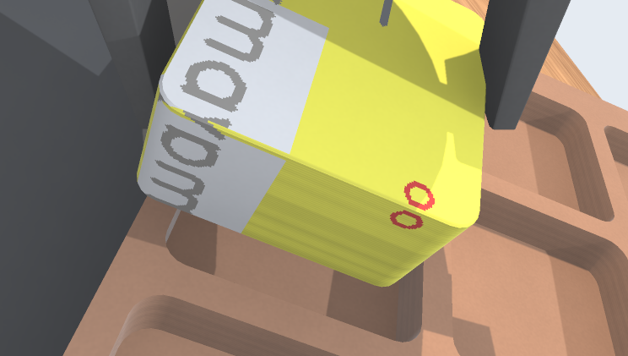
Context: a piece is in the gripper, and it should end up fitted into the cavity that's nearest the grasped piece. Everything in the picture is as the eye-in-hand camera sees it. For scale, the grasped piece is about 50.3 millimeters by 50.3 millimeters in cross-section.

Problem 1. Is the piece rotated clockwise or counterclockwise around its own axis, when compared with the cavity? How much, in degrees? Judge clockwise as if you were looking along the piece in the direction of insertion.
Counterclockwise, 1 degree

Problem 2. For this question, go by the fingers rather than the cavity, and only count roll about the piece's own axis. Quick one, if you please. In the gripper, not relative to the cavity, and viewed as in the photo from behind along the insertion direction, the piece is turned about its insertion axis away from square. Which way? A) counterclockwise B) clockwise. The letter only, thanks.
B

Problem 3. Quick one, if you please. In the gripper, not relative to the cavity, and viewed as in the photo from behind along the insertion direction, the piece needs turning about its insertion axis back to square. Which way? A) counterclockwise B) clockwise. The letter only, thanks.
A

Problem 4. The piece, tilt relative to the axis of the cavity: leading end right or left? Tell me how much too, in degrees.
Left, 4 degrees

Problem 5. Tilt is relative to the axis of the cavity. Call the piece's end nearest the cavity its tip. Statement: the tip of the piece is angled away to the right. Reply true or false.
false

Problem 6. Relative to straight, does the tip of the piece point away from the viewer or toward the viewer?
away

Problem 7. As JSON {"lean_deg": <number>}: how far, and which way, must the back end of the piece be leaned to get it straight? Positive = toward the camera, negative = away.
{"lean_deg": -10}

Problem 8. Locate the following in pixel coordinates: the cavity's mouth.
(315, 202)

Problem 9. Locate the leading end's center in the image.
(301, 135)

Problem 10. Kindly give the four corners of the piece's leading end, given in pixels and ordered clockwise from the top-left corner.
(221, 4), (425, 96), (396, 295), (127, 190)

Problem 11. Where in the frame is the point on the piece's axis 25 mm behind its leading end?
(352, 53)

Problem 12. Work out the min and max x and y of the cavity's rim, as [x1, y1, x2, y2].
[156, 87, 426, 350]

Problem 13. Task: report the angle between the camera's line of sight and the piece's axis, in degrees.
40 degrees

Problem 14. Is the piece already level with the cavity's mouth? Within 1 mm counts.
No

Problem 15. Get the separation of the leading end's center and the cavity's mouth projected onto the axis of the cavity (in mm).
14.9 mm

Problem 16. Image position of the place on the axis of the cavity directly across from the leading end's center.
(341, 156)

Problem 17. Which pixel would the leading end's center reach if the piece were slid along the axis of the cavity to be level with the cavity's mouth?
(277, 183)
